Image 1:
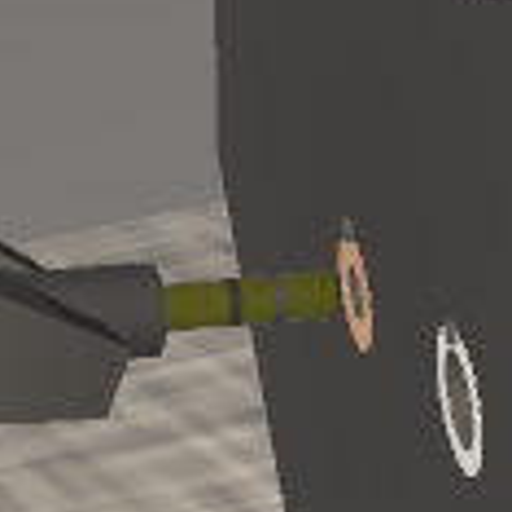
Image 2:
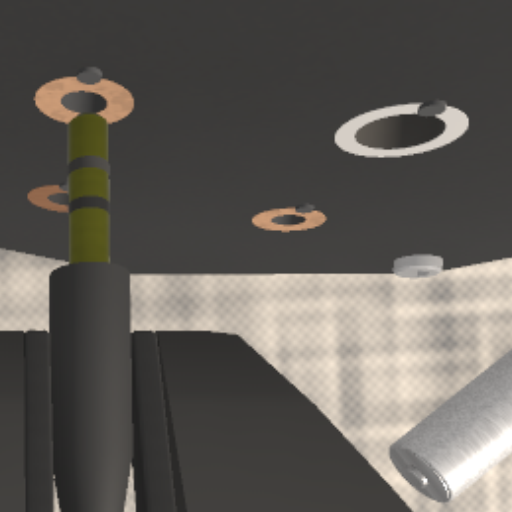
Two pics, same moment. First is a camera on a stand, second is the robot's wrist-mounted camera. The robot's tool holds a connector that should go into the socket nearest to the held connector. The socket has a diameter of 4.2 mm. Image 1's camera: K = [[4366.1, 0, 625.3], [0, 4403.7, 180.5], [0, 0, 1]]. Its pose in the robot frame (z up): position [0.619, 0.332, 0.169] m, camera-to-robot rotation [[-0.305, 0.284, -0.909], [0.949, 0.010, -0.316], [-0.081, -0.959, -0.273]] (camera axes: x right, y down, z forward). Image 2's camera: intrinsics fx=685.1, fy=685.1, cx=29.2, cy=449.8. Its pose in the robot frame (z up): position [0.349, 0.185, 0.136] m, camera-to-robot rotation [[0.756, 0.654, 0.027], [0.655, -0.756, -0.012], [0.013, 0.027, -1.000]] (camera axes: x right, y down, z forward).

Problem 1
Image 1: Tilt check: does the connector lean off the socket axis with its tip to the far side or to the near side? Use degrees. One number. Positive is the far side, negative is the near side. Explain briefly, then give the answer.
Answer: If it were straight, the connector would be seen about 78° from end-on
It's seen about 71° from end-on
Its tail end leans 78 - 71 = 7° to the near side, so its tip points to the far side
Final answer: 7

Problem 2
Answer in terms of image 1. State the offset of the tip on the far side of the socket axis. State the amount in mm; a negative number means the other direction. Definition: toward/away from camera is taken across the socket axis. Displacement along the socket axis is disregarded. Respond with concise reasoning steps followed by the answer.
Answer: Image 1: tip at [335, 294], socket at [355, 292]
Image 2: tip at [87, 120], socket at [84, 102]
Let g be the gap along the axis, d the offset away from image 1's camera, and s the offset downward in image 1
s ≈ -0.2 mm
In image 1 it looks 1.5 mm out along the axis: 0.98 g + 0.21 d = 1.5
In image 2 it looks 0.5 mm across the axis (right is positive): -0.97 d + 0.25 s = 0.5
Solving: g = 1.7 mm, d = -0.6 mm
Final answer: -0.6
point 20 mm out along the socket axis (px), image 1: [90, 338]
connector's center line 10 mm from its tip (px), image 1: [205, 304]
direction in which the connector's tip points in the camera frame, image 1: [0.92, -0.07, 0.39]
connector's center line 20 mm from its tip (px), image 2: [90, 344]
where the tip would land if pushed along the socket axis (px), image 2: [89, 101]
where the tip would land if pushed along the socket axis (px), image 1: [356, 290]
